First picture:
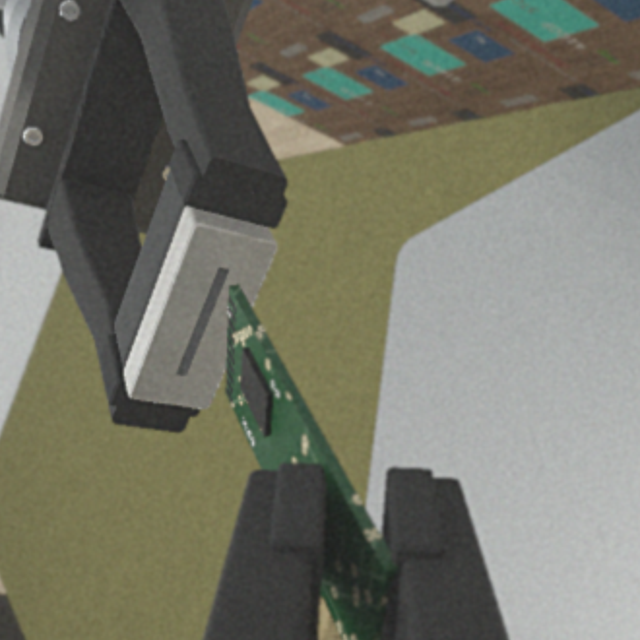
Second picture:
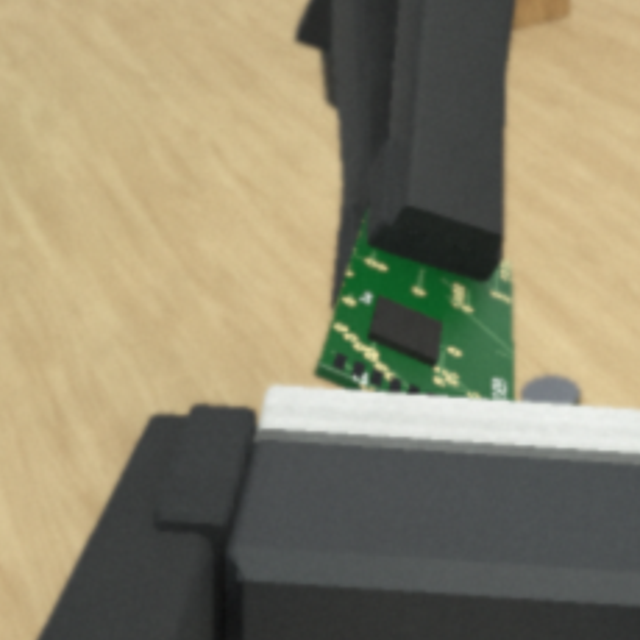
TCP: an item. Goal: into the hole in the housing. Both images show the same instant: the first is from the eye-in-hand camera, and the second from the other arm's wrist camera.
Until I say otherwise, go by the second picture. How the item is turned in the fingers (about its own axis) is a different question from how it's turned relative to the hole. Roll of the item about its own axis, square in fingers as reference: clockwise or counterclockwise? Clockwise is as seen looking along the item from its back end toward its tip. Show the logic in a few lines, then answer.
Across its tip, its midline runs from [315, 369] to [513, 454]
Square in the fingers, that would run from [317, 364] to [510, 459]
So it's rolled about 3° clockwise
Answer: Clockwise
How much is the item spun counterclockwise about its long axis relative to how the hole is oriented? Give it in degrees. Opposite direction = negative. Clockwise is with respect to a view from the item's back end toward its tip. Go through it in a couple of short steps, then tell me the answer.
Across its tip, its midline runs from [315, 369] to [513, 454]
Matched to the hole, that would run from [307, 403] to [523, 421]
So it's rolled about 20° counterclockwise
Answer: 20
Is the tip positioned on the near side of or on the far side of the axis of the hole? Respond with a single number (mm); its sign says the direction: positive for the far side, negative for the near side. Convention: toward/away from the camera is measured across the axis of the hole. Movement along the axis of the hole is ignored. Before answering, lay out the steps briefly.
The second picture: tip at [415, 412], hole at [455, 464]
The first picture: tip at [231, 340], hole at [201, 323]
Let g be the gap along the axis, d the offset away from the second picture's camera, and s the offset to the right in the second picture
s ≈ -4.0 mm
In the second picture it looks 5.0 mm out along the axis: 0.58 g - 0.81 d - 0.02 s = 5.0
In the first picture it looks 4.0 mm out along the axis: 0.57 g + 0.5 d + 0.65 s = 4.0
Solving: g = 10.4 mm, d = 1.4 mm
Answer: 1.4
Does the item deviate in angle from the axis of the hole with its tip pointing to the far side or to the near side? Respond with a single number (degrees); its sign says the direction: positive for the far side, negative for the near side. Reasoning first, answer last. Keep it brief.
Tip at [415, 412]
30 mm back along its center line: [430, 301]
If it were straight, that would be at [423, 273]
The difference has a component of 27.1 px to the far side
At about 7.4 px/mm, that's 27.1 / 7.4 = 3.7 mm
Its back end leans asin(3.7 / 30) = 7° that way, so its tip points to the near side
Answer: -7
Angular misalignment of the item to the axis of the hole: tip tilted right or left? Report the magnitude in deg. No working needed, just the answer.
Left, 2°
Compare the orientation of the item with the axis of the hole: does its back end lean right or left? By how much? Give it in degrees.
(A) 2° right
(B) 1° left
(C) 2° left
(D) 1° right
A
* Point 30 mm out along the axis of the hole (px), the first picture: [241, 438]
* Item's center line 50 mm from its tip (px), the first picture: [362, 595]
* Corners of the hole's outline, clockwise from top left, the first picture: [218, 266], [229, 269], [186, 376], [175, 374]
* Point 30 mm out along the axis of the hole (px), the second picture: [456, 306]
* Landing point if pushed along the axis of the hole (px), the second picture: [411, 475]
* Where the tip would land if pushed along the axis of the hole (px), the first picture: [218, 305]
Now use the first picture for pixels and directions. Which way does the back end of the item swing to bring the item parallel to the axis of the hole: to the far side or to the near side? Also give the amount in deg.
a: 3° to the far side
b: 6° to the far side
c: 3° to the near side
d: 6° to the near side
d
